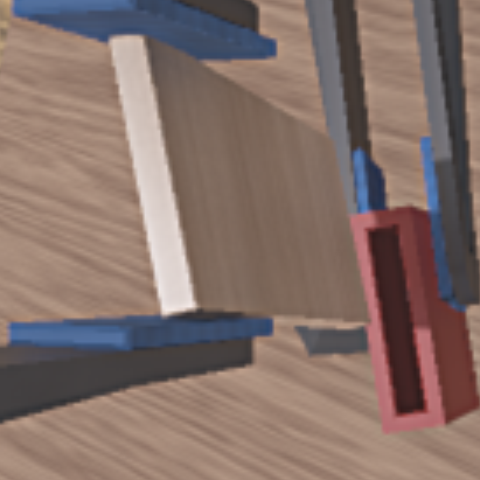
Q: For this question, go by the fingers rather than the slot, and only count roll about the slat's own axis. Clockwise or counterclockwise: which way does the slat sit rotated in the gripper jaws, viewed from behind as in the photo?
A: Counterclockwise

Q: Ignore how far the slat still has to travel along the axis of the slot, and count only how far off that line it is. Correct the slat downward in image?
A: Yes

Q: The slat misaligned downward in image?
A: No

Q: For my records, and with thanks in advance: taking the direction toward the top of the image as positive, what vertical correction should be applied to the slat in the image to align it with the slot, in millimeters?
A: -12.3 mm

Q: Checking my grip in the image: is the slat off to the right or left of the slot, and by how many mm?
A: Left, 6.1 mm

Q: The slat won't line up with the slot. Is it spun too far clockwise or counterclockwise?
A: It's spun 3° too far counterclockwise.

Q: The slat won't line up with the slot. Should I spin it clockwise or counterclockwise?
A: Spin it 3° clockwise.

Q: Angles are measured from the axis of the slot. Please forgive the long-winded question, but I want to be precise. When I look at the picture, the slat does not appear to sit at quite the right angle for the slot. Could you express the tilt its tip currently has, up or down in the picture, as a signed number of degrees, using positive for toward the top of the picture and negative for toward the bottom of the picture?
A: -2°

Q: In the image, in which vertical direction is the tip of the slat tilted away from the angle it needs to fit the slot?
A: Down

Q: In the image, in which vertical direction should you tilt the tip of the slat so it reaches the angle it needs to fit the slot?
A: Up
